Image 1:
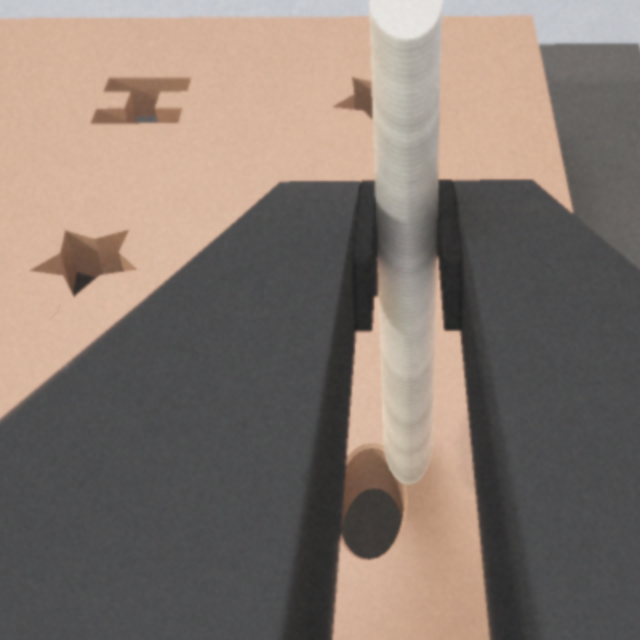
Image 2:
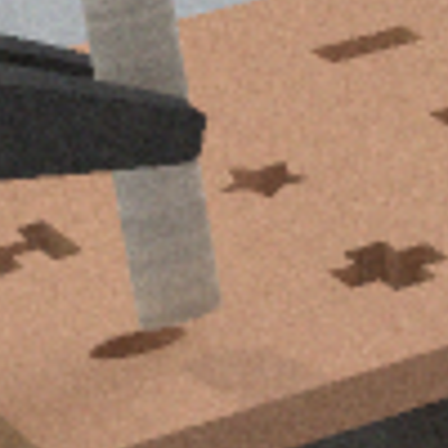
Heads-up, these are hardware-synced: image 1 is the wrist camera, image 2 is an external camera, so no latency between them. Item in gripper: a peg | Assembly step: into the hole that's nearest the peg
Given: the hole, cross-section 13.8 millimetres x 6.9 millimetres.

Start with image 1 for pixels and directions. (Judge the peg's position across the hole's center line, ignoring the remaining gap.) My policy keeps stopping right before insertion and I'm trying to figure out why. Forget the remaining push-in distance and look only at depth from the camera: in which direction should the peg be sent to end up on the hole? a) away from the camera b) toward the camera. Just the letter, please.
b
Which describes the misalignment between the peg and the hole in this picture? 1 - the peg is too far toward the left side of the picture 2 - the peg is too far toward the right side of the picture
2
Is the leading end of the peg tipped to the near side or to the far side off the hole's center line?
far side
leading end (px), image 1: (408,435)
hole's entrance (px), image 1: (370,498)
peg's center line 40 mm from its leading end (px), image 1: (406,122)
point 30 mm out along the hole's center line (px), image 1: (359,284)
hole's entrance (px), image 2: (137,341)
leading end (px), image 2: (180,314)
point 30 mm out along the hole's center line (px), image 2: (108,132)
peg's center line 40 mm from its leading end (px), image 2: (133,33)
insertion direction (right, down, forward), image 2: [0.02, 0.86, 0.51]
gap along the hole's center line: 4 mm
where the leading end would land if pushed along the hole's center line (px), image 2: (184,341)
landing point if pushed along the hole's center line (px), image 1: (408,460)
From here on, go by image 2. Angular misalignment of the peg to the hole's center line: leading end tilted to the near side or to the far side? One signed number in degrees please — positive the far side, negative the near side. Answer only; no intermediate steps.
1
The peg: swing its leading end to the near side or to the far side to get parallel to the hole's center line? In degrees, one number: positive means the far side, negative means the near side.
-1
